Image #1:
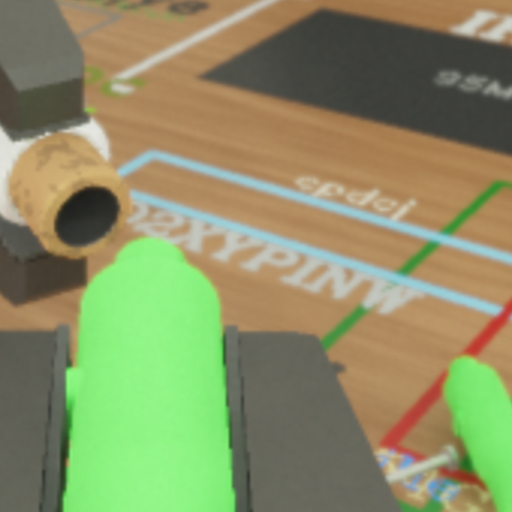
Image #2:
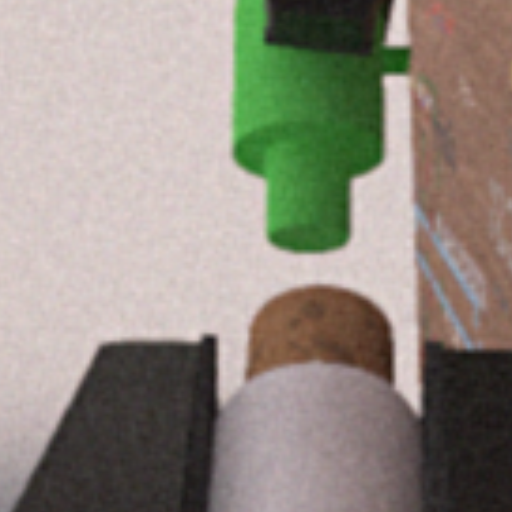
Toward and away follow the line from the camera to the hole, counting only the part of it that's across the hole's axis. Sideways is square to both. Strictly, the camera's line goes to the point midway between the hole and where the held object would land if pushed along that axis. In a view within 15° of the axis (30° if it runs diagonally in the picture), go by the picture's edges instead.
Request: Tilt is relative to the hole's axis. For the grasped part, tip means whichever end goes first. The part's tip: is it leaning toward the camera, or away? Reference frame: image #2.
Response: away

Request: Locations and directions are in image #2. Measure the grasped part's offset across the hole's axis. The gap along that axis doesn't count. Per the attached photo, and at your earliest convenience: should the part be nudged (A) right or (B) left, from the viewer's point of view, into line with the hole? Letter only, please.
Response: A

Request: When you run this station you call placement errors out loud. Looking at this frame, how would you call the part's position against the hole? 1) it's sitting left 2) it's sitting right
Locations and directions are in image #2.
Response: 1

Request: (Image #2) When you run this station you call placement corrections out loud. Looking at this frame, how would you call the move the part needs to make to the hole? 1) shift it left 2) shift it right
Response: 2

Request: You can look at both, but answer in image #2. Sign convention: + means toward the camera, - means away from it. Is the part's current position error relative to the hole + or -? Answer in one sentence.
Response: The error is -.

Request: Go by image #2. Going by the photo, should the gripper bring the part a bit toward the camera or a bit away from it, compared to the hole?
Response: A bit toward the camera, 1.1 mm.

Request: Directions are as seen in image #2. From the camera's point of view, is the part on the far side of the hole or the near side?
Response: The far side

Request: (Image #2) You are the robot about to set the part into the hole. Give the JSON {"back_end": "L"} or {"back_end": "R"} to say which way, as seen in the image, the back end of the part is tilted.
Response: {"back_end": "L"}

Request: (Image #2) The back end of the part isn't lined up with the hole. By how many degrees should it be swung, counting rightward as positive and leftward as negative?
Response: +2°

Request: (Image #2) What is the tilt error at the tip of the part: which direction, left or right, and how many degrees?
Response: Right, 2°
